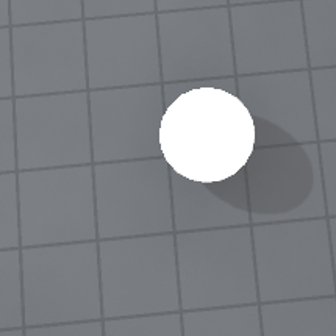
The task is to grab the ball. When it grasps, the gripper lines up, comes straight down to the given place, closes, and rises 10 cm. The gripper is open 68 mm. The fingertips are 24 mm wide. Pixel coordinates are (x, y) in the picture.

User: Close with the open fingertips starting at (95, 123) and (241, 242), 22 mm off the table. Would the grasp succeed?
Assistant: No
